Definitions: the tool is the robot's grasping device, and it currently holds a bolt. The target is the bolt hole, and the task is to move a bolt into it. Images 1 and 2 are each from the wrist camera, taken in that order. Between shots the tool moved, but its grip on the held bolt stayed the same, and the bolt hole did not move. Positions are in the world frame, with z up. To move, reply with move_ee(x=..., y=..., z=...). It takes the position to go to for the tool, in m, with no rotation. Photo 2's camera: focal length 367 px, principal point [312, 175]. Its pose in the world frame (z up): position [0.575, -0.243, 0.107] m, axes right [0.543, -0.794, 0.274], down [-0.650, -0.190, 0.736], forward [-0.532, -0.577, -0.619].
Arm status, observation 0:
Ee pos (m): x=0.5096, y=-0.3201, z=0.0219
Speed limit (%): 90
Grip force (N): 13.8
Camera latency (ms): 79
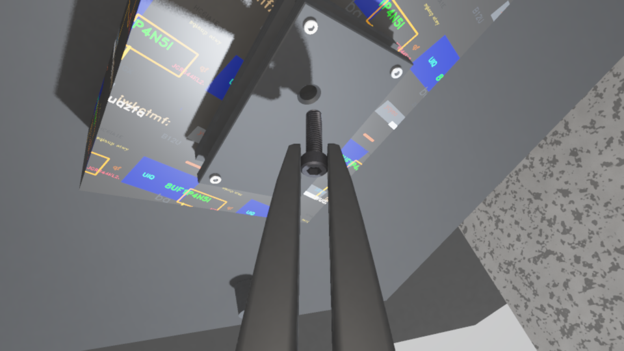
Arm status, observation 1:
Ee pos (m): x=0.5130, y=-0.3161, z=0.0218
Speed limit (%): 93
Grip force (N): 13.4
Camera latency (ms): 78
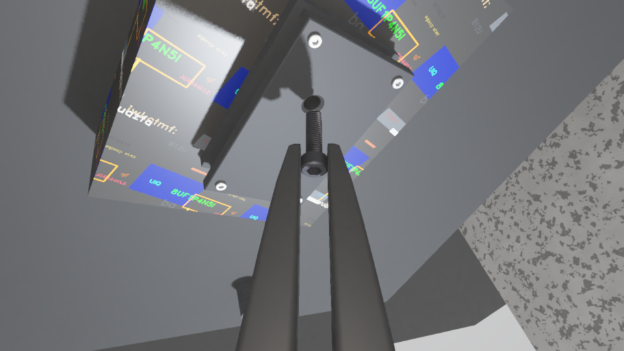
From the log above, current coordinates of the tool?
x=0.5130, y=-0.3161, z=0.0218
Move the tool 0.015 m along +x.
move_ee(x=0.5280, y=-0.3161, z=0.0218)
